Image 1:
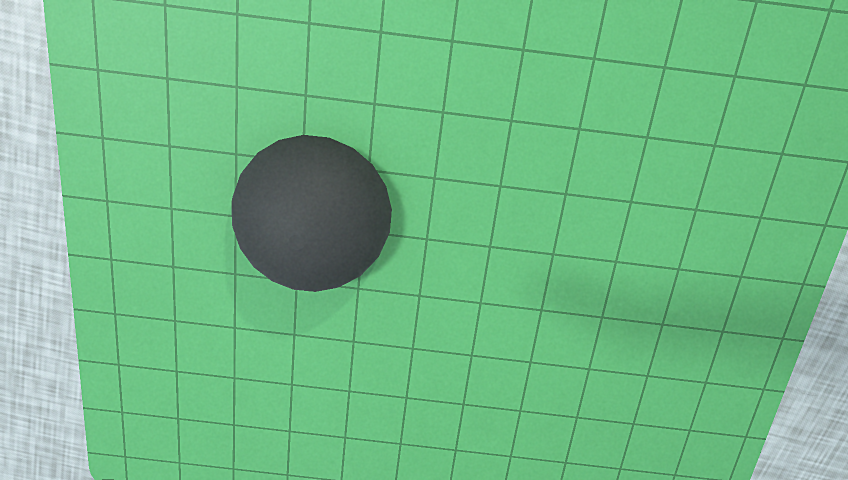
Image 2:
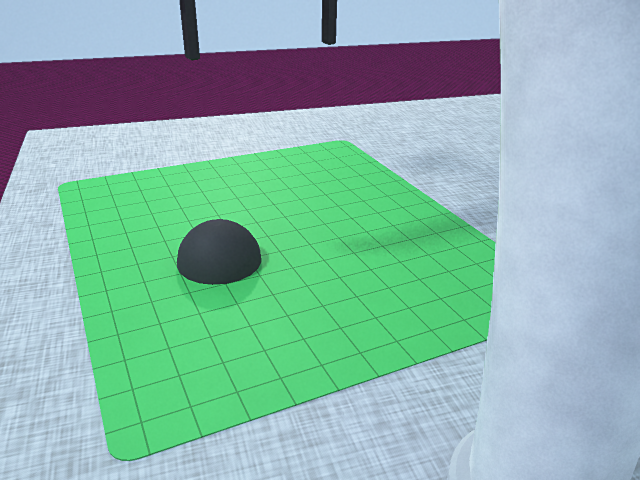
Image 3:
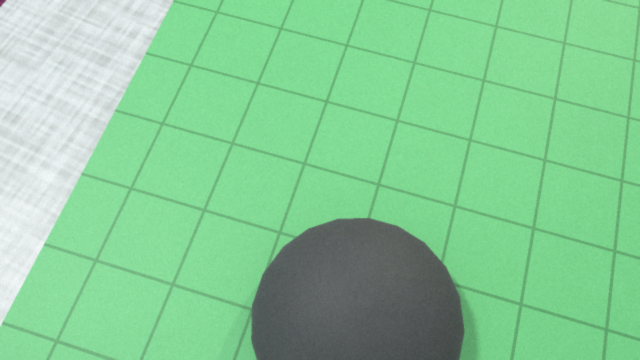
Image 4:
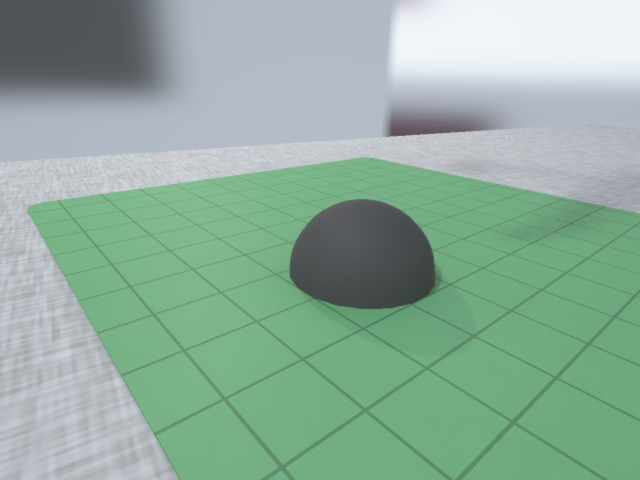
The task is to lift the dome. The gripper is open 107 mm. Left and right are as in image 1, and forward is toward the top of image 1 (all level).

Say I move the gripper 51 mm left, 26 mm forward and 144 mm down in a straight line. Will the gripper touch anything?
No.
